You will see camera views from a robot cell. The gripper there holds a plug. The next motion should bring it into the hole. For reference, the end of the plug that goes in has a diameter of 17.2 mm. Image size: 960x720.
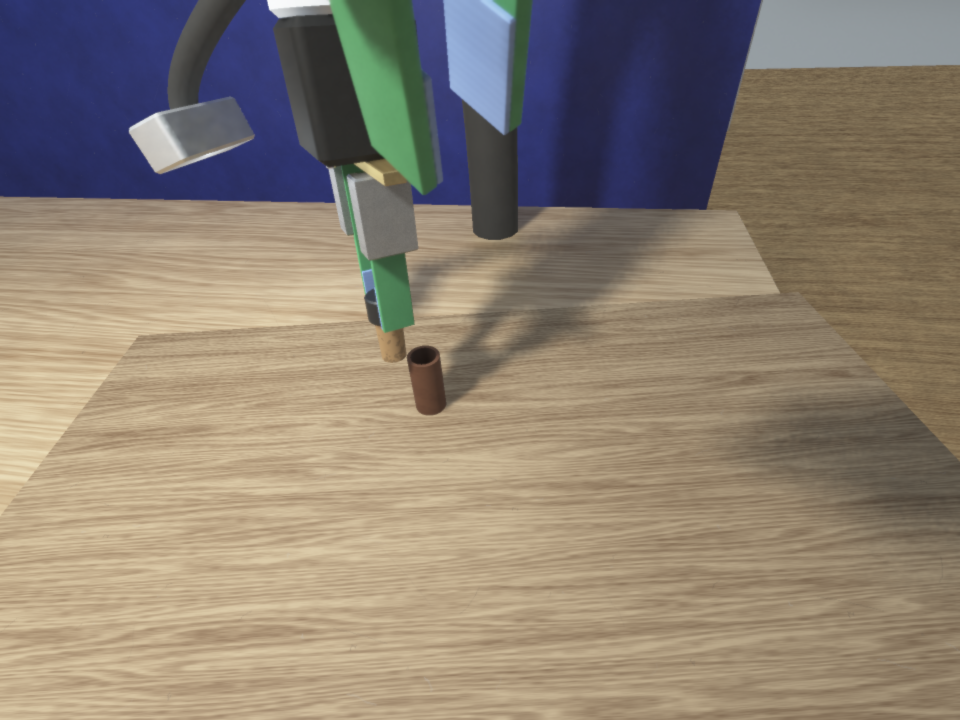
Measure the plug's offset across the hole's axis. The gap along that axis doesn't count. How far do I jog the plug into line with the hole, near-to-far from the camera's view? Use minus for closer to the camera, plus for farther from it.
+4 mm
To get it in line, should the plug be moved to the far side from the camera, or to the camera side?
To the far side from the camera, 4 mm.
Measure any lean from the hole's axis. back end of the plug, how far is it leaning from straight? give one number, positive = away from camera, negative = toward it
+6°
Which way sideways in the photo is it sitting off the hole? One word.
left
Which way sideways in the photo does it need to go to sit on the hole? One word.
right
